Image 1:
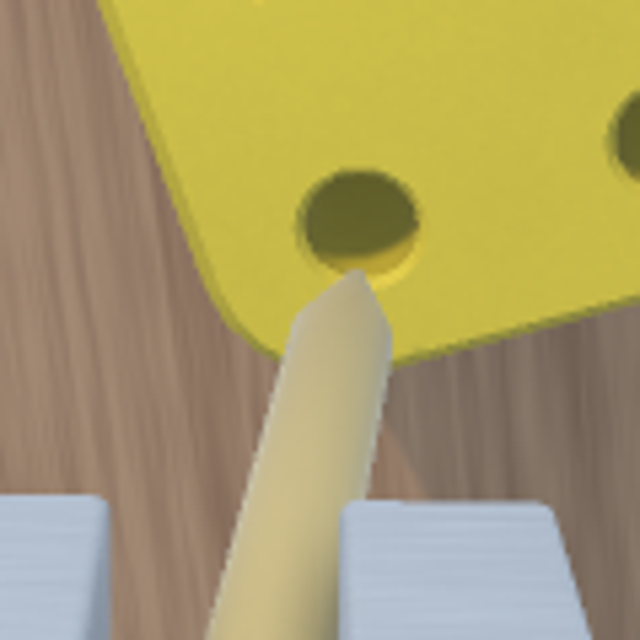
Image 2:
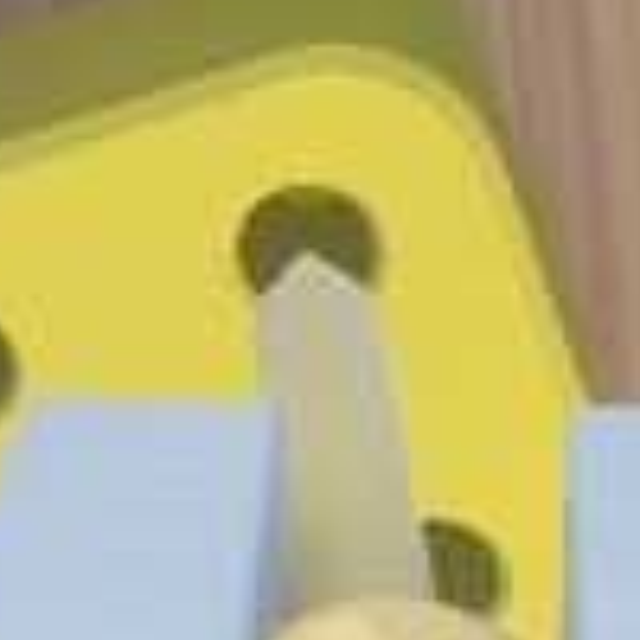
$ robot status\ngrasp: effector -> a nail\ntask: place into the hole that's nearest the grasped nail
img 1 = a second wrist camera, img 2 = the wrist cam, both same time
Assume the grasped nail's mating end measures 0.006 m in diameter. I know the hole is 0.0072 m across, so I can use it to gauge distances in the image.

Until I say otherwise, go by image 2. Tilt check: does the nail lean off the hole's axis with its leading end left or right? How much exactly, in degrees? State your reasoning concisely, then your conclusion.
Leading end at (306, 260)
30 mm back along its center line: (344, 518)
If it were straight, that would be at (303, 519)
The difference has a component of 41.6 px right
At about 24.68 px/mm, that's 41.6 / 24.68 = 1.7 mm
Its rear end leans asin(1.7 / 30) = 3° that way, so its leading end points left
So: 3° left

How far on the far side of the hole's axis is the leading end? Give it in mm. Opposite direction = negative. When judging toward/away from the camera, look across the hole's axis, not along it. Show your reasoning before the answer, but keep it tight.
Image 2: leading end at (306, 260), hole at (306, 253)
Image 1: leading end at (356, 274), hole at (360, 230)
Let g be the gap along the axis, d the offset away from image 2's camera, and s the offset to the right in image 2
s ≈ 0.0 mm
In image 2 it looks 0.4 mm out along the axis: 0.35 g + 0.94 d = 0.4
In image 1 it looks 2.7 mm out along the axis: 0.41 g - 0.91 d + 0.04 s = 2.7
Solving: g = 4.1 mm, d = -1.1 mm
So: -1.1
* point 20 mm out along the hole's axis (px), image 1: (345, 381)
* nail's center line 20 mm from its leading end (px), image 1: (319, 435)
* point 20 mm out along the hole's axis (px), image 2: (304, 408)
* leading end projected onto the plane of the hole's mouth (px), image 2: (307, 232)
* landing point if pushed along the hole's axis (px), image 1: (359, 246)
